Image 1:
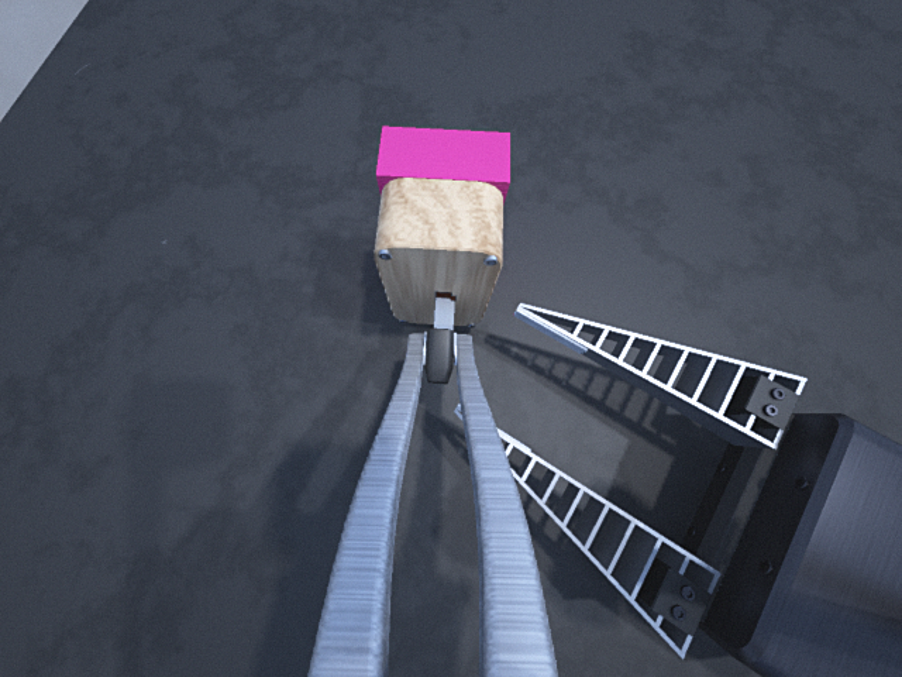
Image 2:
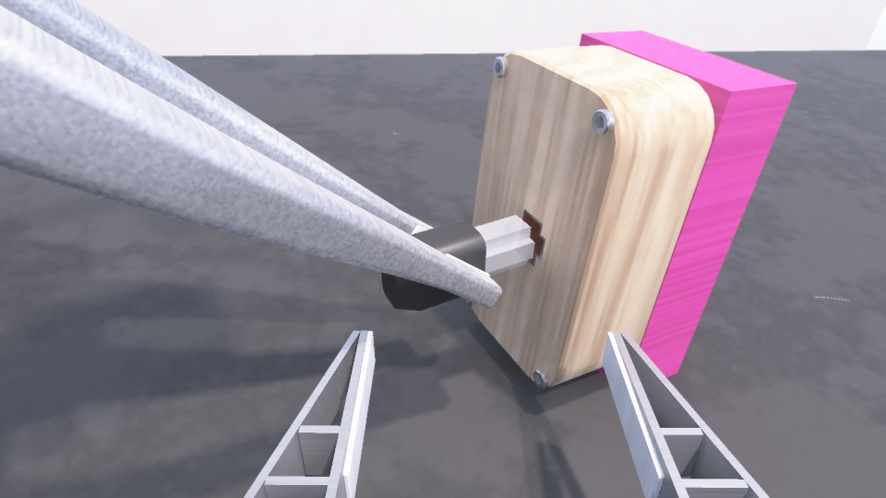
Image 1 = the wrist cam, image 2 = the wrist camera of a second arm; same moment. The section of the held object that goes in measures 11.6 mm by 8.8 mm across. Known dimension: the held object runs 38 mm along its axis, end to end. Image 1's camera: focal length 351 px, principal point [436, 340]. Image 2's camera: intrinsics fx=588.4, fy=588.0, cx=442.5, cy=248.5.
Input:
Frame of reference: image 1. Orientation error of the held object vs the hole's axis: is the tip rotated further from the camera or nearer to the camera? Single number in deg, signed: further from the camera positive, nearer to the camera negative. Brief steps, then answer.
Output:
If it were straight, the held object would be seen about 68° from end-on
It's seen about 73° from end-on
Its back end leans 73 - 68 = 5° further from the camera, so its tip points nearer to the camera
Final answer: -5

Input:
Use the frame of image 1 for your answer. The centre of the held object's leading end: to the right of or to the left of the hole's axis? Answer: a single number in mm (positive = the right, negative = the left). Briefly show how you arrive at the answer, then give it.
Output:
Tip at [443, 301], hole at [443, 297]
Gap along the axis ≈ 2.2 mm
Pushed straight in, it lands at [443, 297]
Its miss has a component of 0.3 px to the left
Scale that way ≈ 2.09 px/mm
Offset = 0.3 / 2.09 = 0.1 mm
Final answer: -0.1

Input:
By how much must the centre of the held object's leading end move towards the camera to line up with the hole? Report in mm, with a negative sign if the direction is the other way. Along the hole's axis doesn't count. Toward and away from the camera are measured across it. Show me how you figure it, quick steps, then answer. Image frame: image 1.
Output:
Image 1: tip at [443, 301], hole at [443, 297]
Image 2: tip at [522, 239], hole at [529, 237]
Let g be the gap along the axis, d the offset away from image 1's camera, and s the offset to the right in image 1
s ≈ -0.1 mm
In image 1 it looks 2.0 mm out along the axis: 0.92 g + 0.39 d = 2.0
In image 2 it looks -0.1 mm across the axis (down is positive): 0.78 d + 0.62 s = -0.1
Solving: g = 2.2 mm, d = 0.0 mm
Final answer: 0.0
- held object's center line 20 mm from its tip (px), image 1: [440, 342]
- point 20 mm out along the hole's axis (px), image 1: [441, 337]
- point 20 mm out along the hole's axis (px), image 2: [464, 253]
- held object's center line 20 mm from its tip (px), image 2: [456, 260]
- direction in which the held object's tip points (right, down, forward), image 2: [0.88, -0.27, 0.39]
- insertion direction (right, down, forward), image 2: [0.88, -0.20, 0.44]
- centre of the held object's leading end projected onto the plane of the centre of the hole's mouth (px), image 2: [529, 237]
